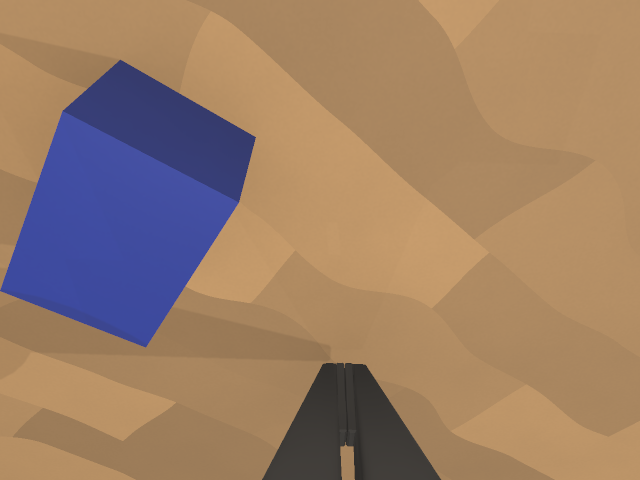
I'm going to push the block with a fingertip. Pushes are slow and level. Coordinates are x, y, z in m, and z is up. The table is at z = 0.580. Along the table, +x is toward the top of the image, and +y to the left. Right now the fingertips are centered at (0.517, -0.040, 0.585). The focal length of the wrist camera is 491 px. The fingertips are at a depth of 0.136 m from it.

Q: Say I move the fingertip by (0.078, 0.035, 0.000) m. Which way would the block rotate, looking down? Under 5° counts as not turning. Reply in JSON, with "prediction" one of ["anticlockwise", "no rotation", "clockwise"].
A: {"prediction": "anticlockwise"}
